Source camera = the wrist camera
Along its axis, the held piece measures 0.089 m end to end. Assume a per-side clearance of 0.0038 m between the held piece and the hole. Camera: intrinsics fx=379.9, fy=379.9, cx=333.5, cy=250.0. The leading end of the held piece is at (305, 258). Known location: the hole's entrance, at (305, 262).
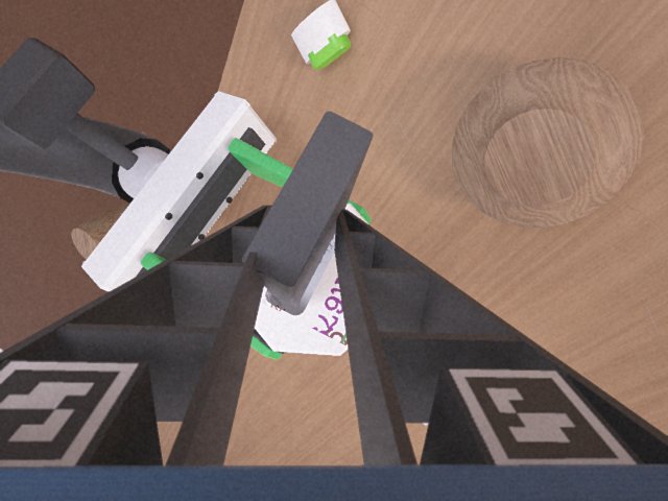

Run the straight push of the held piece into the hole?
Yes. It's lined up and straight, so push it straight in.
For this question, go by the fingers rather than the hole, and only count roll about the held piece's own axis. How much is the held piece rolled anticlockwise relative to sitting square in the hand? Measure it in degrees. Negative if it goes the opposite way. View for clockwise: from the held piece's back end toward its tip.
-25
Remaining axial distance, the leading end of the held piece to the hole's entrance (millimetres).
Hard to tell from nearly end-on: probably 2 to 22 mm. A side view would help.
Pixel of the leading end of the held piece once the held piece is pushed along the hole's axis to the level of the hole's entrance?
(305, 262)
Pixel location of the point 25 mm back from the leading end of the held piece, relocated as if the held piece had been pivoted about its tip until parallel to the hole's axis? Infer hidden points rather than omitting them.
(306, 248)
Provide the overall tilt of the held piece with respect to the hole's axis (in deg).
0 degrees
